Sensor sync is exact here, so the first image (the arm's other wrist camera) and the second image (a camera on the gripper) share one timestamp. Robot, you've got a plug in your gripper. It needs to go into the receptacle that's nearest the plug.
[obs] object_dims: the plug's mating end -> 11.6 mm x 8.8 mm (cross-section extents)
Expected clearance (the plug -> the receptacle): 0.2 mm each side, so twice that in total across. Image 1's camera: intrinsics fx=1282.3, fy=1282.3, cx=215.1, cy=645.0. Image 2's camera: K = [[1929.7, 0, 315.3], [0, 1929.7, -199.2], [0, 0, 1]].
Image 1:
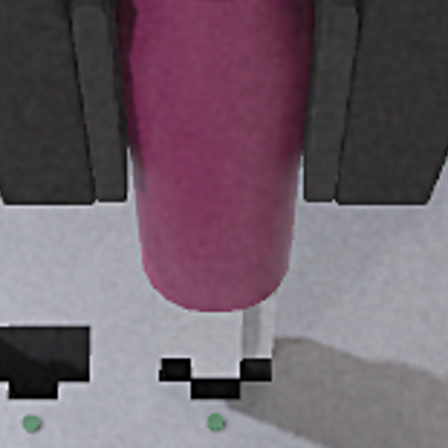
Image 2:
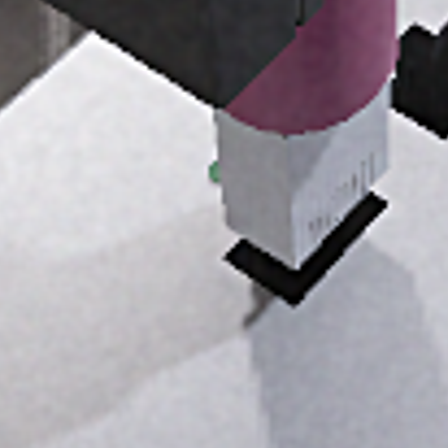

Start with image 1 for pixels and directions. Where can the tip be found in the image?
(215, 330)
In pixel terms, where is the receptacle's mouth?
(215, 353)
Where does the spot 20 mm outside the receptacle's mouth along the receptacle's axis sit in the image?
(213, 239)
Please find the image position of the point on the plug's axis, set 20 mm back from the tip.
(215, 223)
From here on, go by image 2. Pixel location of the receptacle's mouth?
(306, 230)
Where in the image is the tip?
(308, 198)
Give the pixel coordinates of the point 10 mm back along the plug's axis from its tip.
(303, 109)
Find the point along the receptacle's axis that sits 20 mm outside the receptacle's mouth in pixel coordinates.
(313, 60)
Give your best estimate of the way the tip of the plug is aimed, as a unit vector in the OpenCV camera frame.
[0.04, 0.76, 0.65]
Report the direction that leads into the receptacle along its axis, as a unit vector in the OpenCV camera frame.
[-0.03, 0.74, 0.67]
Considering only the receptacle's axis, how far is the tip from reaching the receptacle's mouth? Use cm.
0.43 cm
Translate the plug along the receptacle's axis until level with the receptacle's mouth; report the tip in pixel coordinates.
(307, 232)
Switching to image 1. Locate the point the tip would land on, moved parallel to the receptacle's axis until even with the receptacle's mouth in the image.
(216, 352)
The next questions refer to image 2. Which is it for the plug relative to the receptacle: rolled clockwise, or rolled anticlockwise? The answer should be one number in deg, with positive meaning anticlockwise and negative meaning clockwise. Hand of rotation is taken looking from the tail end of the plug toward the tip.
0
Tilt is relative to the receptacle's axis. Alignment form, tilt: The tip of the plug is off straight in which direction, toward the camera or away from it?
The tip is off straight by 2° toward the camera.
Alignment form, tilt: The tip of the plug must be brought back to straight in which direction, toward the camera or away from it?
The tip must be brought back 2° away from the camera.
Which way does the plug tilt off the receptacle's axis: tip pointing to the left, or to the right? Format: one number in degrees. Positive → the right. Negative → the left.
4
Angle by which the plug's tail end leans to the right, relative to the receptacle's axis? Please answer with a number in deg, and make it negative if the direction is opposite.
-4
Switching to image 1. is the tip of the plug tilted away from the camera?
yes
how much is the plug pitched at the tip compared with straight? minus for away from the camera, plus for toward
-4°
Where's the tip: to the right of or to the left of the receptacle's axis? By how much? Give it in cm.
0.01 cm right
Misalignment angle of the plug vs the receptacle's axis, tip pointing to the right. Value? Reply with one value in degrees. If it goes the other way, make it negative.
0
